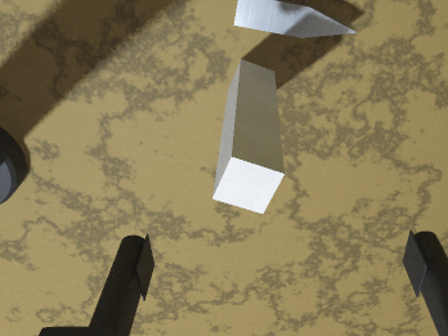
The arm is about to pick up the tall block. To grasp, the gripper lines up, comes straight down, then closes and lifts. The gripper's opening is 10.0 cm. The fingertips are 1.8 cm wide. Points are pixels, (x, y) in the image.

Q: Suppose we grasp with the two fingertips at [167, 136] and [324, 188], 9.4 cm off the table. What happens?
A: It's held firmly, and lifts cleanly.
